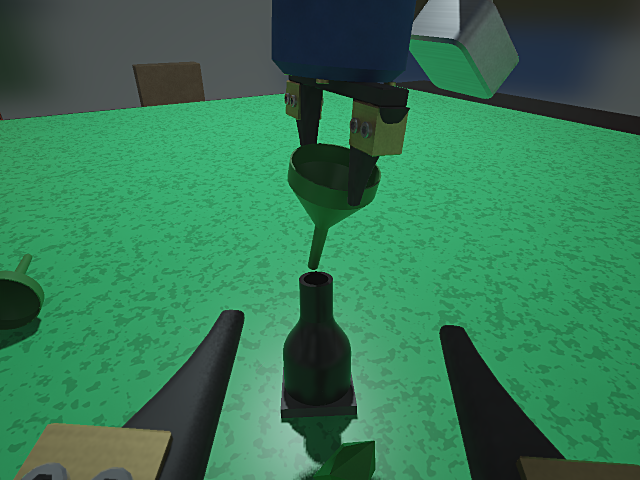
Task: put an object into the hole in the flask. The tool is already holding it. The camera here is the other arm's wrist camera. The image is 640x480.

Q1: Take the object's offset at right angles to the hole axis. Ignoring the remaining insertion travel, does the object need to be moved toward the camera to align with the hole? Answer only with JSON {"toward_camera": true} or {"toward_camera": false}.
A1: {"toward_camera": true}
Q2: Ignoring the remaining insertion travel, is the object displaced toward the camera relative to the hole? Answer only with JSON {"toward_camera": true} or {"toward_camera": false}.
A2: {"toward_camera": false}
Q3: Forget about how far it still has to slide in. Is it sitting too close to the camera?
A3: No
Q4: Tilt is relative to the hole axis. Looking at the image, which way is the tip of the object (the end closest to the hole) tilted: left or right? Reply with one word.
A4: left
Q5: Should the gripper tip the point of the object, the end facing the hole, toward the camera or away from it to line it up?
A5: Toward the camera
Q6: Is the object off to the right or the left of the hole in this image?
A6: The left
